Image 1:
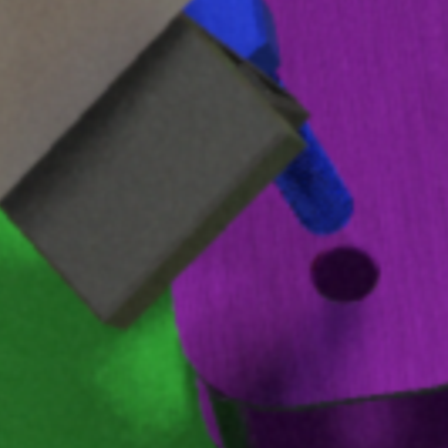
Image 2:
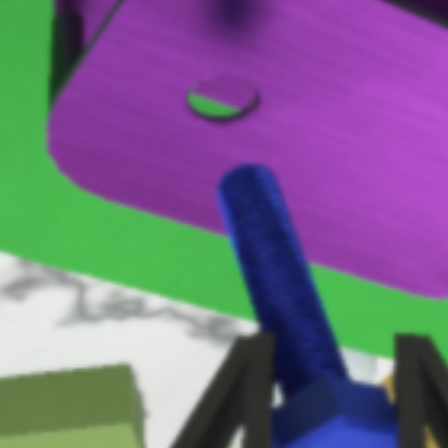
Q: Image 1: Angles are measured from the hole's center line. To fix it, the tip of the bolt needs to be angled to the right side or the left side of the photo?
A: It needs to be angled to the left side.
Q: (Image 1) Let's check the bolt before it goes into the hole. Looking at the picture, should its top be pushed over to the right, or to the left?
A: Right
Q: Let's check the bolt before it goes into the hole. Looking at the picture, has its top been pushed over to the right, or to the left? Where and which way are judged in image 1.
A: Left
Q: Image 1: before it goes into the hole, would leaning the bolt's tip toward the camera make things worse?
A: yes
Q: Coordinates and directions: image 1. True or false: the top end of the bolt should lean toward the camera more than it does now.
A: True
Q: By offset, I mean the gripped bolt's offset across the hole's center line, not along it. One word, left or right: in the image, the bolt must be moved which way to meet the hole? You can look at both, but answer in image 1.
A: right
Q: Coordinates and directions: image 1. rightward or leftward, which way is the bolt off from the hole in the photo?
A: leftward
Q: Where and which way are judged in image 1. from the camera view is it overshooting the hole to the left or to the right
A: to the left
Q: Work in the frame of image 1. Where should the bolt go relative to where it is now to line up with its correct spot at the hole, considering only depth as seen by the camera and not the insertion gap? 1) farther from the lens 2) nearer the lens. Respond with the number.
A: 2
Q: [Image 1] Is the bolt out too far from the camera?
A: Yes
